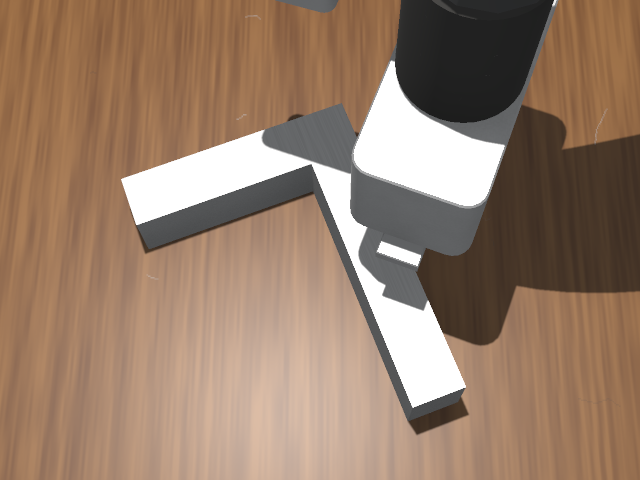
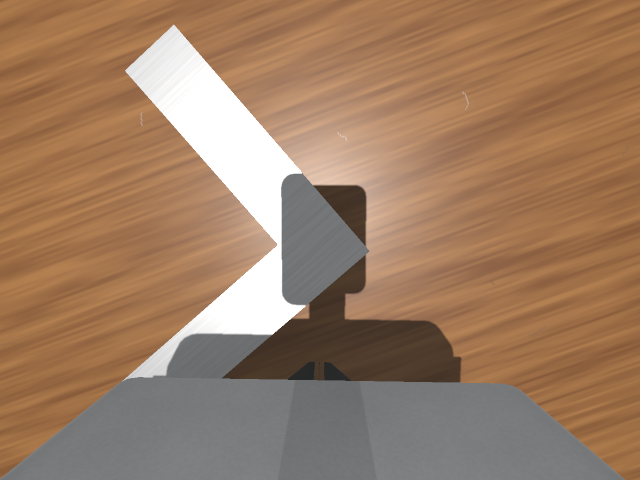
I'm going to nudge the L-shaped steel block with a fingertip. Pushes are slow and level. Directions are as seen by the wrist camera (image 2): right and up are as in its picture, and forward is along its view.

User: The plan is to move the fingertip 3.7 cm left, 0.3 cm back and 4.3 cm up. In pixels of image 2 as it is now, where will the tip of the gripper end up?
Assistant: (235, 275)

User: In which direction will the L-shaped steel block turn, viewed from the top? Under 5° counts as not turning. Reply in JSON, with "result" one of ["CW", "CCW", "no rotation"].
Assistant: {"result": "no rotation"}
